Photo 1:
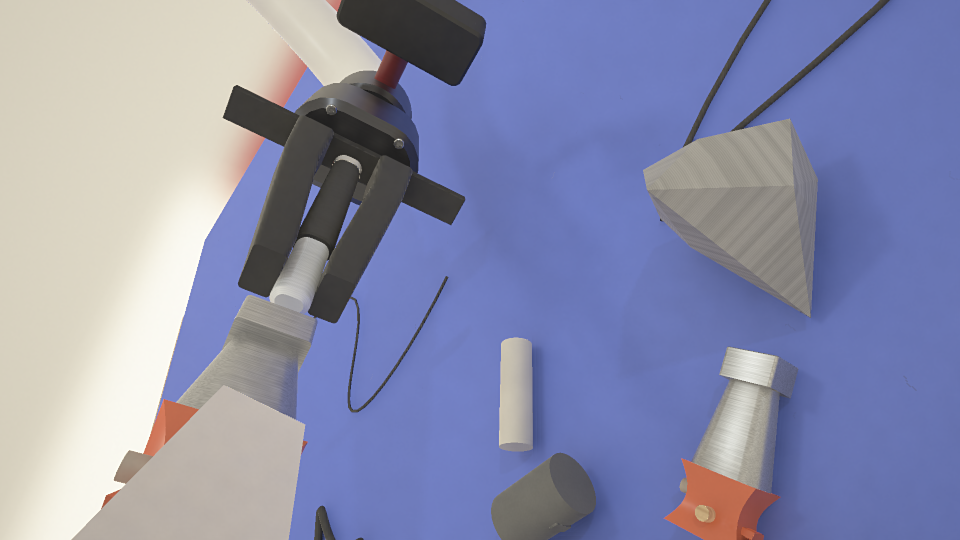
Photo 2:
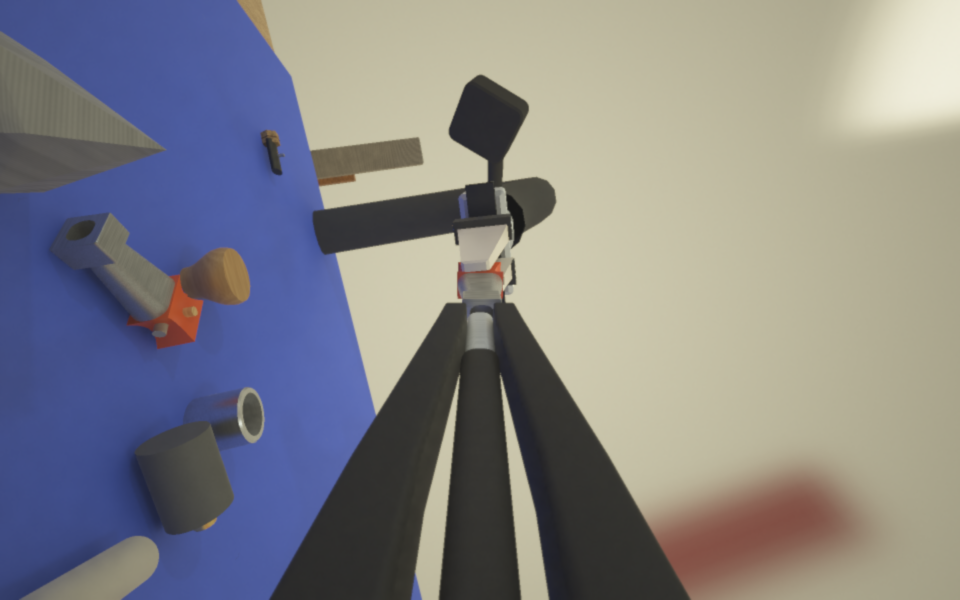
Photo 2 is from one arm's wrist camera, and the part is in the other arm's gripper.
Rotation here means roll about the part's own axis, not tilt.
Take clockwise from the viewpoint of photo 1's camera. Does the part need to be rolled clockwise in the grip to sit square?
Yes

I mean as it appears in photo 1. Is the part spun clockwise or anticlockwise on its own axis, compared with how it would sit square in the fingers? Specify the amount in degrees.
6.8° anticlockwise

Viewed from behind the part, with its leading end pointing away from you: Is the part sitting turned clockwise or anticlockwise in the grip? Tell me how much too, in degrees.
6.8° anticlockwise

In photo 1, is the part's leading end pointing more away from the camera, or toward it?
Away

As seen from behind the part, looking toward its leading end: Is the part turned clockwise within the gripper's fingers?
No
